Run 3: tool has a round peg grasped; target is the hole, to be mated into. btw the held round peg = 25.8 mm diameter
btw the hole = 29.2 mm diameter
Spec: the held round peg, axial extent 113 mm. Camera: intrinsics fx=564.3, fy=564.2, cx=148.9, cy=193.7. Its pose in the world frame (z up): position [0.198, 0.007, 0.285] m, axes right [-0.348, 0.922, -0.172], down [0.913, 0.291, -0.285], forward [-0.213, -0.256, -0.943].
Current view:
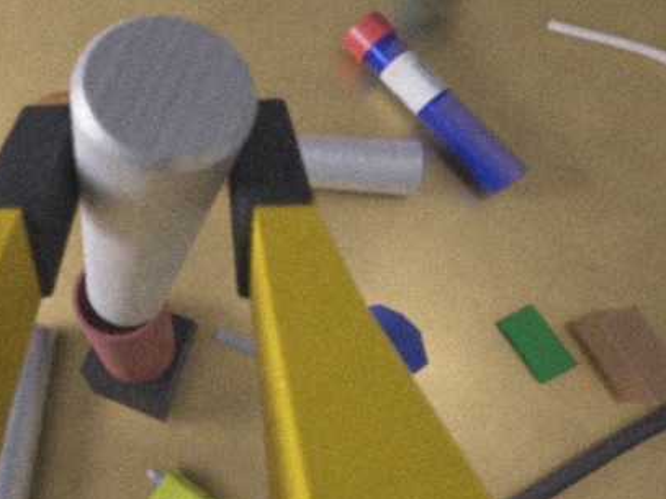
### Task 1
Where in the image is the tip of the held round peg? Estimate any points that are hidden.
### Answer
[128, 285]
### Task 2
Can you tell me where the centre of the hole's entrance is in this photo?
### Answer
[118, 293]
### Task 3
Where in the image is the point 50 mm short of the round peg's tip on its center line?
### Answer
[137, 235]
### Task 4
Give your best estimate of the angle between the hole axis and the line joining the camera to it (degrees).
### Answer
22°
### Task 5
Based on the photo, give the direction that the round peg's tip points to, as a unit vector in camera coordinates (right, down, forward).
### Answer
[-0.08, 0.39, 0.92]
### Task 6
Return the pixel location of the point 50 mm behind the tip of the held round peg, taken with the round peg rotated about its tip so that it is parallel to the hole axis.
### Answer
[104, 212]
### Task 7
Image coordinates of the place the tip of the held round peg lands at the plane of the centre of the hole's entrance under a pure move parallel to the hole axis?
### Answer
[132, 300]
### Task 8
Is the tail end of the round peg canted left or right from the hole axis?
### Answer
right
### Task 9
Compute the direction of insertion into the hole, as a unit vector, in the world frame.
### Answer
[0.24, 0.00, -0.97]
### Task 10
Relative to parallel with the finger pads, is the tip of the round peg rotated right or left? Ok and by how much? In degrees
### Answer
left, 9°
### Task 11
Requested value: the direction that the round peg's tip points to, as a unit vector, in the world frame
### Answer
[0.19, -0.19, -0.96]
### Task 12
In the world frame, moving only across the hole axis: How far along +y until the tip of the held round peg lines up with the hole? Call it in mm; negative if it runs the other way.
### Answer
-5.5
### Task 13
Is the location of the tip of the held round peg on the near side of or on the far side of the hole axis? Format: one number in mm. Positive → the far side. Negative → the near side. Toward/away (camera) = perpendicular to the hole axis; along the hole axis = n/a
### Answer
-4.0
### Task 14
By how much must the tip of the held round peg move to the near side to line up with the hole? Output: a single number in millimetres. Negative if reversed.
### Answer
-4.0
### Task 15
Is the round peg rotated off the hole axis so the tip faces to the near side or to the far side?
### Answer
far side
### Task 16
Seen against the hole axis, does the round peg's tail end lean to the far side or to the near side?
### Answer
near side
